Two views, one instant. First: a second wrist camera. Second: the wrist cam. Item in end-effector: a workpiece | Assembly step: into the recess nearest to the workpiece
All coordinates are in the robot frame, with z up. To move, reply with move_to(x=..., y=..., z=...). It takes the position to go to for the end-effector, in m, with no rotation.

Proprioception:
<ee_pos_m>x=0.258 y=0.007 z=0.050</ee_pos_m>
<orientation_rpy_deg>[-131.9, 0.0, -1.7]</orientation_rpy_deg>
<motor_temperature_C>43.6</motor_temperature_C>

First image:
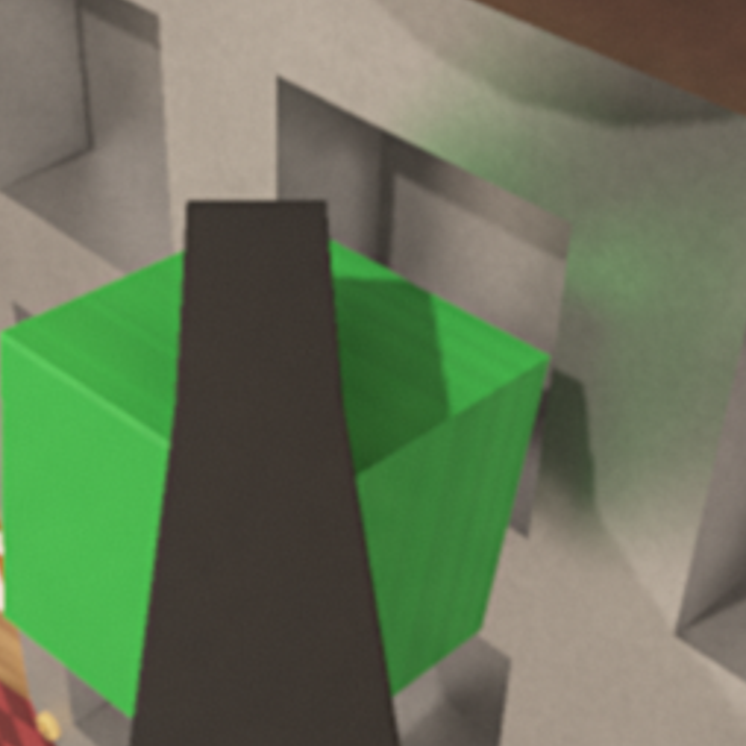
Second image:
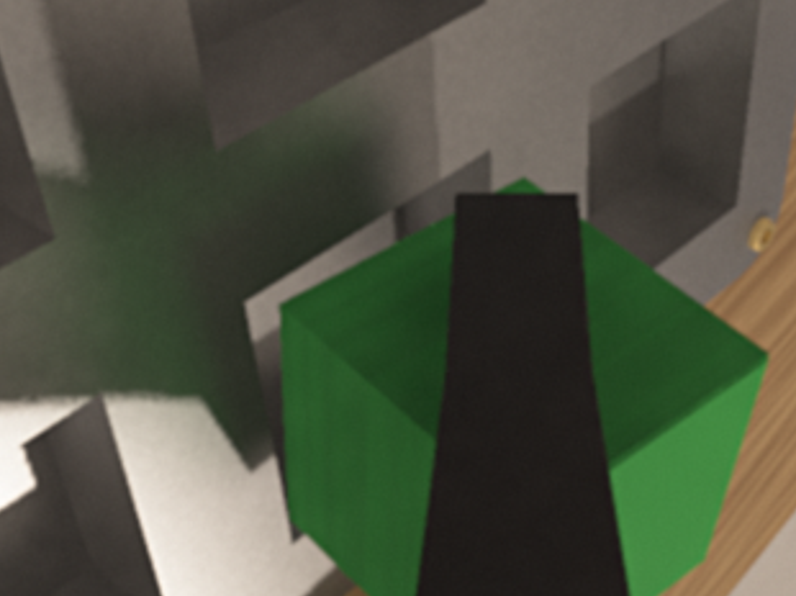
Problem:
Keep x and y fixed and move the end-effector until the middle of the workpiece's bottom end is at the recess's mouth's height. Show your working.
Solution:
Now at x=0.258 y=0.007 z=0.050
Move by x=0.000 y=0.000 z=-0.006
x: 0.258 + 0.000 = 0.258
y: 0.007 + 0.000 = 0.007
z: 0.050 - 0.006 = 0.044
Final answer: move_to(x=0.258, y=0.007, z=0.044)
